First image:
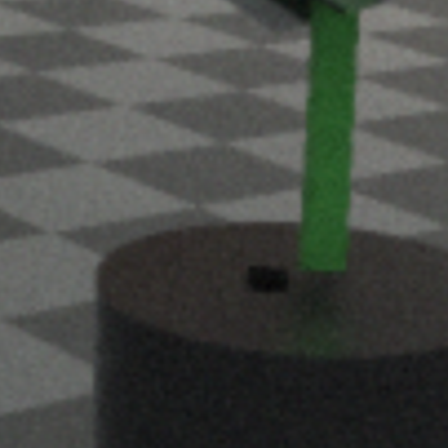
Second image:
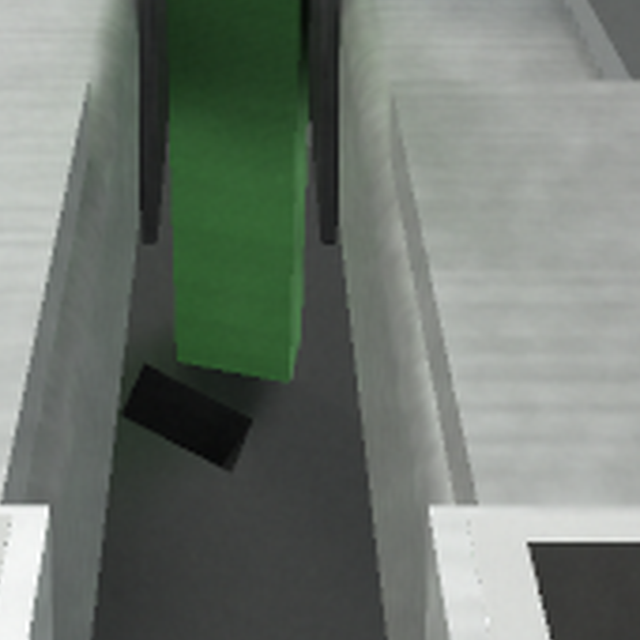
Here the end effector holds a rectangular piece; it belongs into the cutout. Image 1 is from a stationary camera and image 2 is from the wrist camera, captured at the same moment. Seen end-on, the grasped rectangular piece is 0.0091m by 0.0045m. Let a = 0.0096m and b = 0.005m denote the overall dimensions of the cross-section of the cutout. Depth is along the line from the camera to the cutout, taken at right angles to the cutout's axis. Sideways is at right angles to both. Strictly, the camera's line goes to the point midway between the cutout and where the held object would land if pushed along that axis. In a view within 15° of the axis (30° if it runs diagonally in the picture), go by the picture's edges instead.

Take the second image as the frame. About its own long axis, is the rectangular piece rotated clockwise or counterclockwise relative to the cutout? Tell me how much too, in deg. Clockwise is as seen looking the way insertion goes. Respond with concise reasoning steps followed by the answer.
Across its leading end, its midline runs from (183, 337) to (295, 359)
Matched to the cutout, that would run from (185, 332) to (293, 364)
So it's rolled about 7° counterclockwise
Answer: counterclockwise, 7°
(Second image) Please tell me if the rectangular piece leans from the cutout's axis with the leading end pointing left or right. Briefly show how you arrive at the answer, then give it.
Leading end at (239, 348)
30 mm back along its center line: (239, 89)
If it were straight, that would be at (372, 140)
The difference has a component of 139.9 px left
At about 14.44 px/mm, that's 139.9 / 14.44 = 9.7 mm
Its tail end leans asin(9.7 / 30) = 19° that way, so its leading end points right
Answer: right
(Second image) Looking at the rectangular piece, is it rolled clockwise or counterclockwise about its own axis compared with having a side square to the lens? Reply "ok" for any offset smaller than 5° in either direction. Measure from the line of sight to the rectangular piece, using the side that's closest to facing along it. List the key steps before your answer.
Across its leading end, its midline runs from (183, 337) to (295, 359)
Square to the camera, that would run from (181, 348) to (296, 348)
So it's rolled about 13° clockwise
Answer: clockwise
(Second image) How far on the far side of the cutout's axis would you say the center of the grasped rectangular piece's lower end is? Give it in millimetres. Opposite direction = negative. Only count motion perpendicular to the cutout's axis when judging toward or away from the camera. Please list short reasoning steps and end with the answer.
The second image: leading end at (239, 348), cutout at (187, 417)
The first image: leading end at (321, 270), cutout at (267, 279)
Let g be the gap along the axis, d the offset away from the second image's camera, and s the offset to the right in the second image
s ≈ 0.5 mm
In the second image it looks 6.6 mm out along the axis: 0.52 g + 0.85 d = 6.6
In the first image it looks 1.4 mm out along the axis: 0.95 g - 0.05 d - 0.31 s = 1.4
Solving: g = 2.0 mm, d = 6.6 mm
Answer: 6.6
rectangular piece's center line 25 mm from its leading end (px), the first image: (332, 57)
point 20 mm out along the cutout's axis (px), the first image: (275, 114)
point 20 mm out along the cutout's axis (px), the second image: (269, 288)
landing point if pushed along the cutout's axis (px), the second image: (231, 360)
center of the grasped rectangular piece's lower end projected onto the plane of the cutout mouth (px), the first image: (320, 286)
